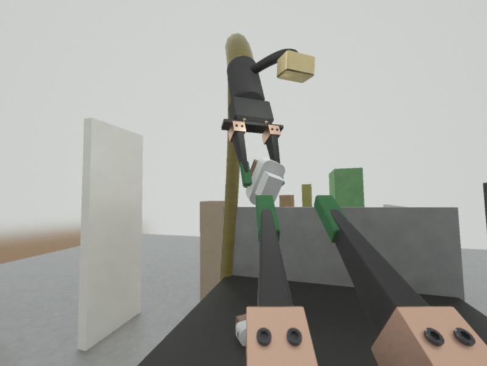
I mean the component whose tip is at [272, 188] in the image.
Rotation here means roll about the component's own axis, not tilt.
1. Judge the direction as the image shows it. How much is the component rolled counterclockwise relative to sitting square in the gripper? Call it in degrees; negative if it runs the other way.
-16.4
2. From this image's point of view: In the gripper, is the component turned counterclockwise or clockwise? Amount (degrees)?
clockwise, 16.4°
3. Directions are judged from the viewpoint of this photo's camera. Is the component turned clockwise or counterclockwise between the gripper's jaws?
clockwise
